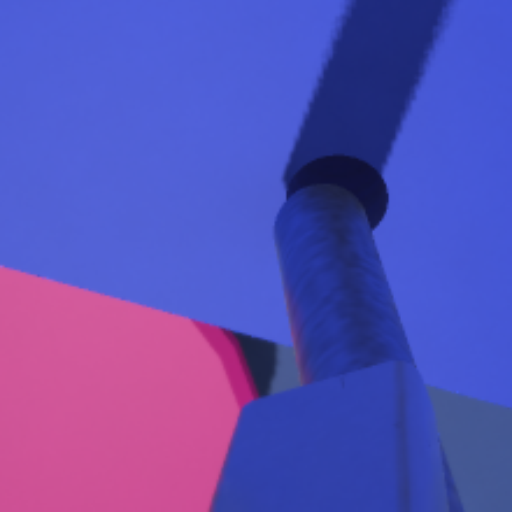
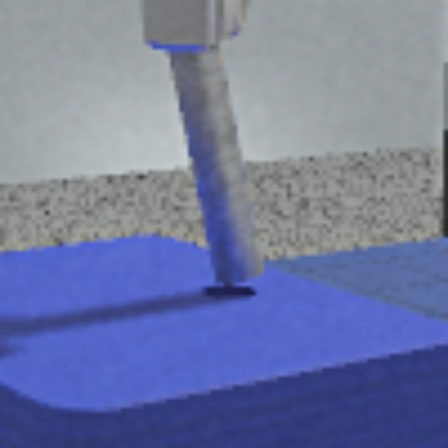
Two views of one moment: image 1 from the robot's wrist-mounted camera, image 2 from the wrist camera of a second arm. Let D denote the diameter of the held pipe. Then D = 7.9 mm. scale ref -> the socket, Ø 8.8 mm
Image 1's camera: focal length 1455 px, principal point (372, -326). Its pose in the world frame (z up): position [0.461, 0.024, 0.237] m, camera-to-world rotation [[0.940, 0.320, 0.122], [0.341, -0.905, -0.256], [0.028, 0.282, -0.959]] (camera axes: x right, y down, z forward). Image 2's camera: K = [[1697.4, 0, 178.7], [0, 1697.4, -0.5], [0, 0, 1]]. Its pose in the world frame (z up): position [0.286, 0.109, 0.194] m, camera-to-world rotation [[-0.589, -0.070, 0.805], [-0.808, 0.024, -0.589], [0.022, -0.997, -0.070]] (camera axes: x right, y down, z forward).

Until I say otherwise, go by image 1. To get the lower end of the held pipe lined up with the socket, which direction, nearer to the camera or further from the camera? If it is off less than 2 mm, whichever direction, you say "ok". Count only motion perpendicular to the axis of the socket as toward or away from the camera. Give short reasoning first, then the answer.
Image 1: tip at (320, 229), socket at (337, 199)
Image 2: tip at (239, 273), socket at (228, 291)
Let g be the gap along the axis, d the offset away from image 1's camera, and s the offset to the right in image 1
s ≈ -1.4 mm
In image 1 it looks 2.4 mm out along the axis: 0.59 g + 0.81 d + 0.01 s = 2.4
In image 2 it looks 2.8 mm out along the axis: 0.97 g + 0.2 d + 0.13 s = 2.8
Solving: g = 2.9 mm, d = 0.9 mm
Answer: ok
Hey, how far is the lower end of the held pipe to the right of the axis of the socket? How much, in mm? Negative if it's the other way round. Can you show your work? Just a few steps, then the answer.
Tip at (320, 229), socket at (337, 199)
Gap along the axis ≈ 2.8 mm
Pushed straight in, it lands at (320, 208)
Its miss has a component of 16.3 px to the left
Scale that way ≈ 11.74 px/mm
Offset = 16.3 / 11.74 = 1.4 mm
Answer: -1.4
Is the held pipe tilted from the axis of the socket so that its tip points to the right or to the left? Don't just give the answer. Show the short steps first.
Tip at (320, 229)
20 mm back along its center line: (353, 359)
If it were straight, that would be at (319, 414)
The difference has a component of 34.5 px to the right
At about 14.28 px/mm, that's 34.5 / 14.28 = 2.4 mm
Its back end leans asin(2.4 / 20) = 7° that way, so its tip points to the left
Answer: left
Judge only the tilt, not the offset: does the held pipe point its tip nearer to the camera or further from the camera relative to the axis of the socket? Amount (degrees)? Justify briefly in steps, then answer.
If it were straight, the held pipe would be seen about 37° from end-on
It's seen about 26° from end-on
Its back end leans 37 - 26 = 11° nearer to the camera, so its tip points further from the camera
Answer: 11 deg further
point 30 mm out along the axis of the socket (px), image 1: (339, 487)
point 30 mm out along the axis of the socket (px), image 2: (233, 96)
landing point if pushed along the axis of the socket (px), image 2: (239, 291)
